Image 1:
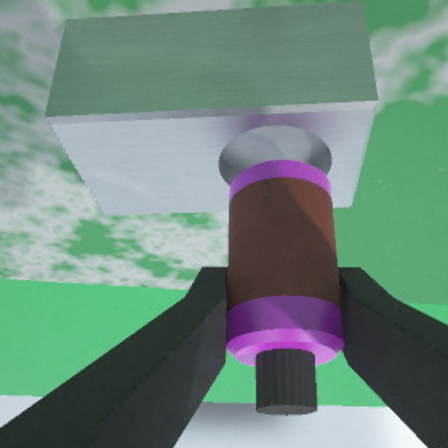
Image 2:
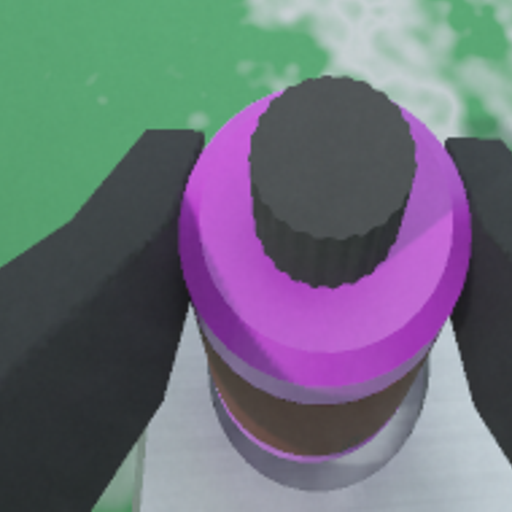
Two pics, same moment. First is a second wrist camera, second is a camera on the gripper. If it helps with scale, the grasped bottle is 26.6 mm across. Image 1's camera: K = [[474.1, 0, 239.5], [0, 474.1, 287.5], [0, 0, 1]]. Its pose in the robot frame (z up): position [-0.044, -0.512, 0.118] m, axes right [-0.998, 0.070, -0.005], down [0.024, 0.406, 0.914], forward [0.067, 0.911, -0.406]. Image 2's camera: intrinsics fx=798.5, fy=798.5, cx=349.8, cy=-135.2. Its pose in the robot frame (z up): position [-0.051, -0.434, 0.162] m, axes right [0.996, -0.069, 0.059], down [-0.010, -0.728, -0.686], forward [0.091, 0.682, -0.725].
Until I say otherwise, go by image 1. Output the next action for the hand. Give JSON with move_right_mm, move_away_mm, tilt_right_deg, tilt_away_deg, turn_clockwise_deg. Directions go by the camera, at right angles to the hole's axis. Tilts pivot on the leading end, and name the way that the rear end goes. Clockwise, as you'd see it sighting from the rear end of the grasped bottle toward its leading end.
{"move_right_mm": -1.1, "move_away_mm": 0.0, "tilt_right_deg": 0, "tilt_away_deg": 0, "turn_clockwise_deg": 0}
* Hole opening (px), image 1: (274, 166)
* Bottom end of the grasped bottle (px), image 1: (279, 186)
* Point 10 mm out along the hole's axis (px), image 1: (275, 196)
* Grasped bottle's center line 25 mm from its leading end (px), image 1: (282, 271)
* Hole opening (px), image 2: (319, 351)
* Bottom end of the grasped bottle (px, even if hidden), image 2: (313, 339)
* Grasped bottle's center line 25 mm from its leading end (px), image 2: (319, 281)
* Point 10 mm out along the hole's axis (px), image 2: (322, 332)
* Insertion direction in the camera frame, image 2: [-0.06, 0.69, 0.73]
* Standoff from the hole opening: 7 mm
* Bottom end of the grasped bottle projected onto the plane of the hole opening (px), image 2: (312, 351)
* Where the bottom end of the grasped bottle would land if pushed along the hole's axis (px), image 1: (278, 165)
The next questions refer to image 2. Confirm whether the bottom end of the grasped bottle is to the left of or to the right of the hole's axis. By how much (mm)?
1 mm left
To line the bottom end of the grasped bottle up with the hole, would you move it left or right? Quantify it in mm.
1 mm right
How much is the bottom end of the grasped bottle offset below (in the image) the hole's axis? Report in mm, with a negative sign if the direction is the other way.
0
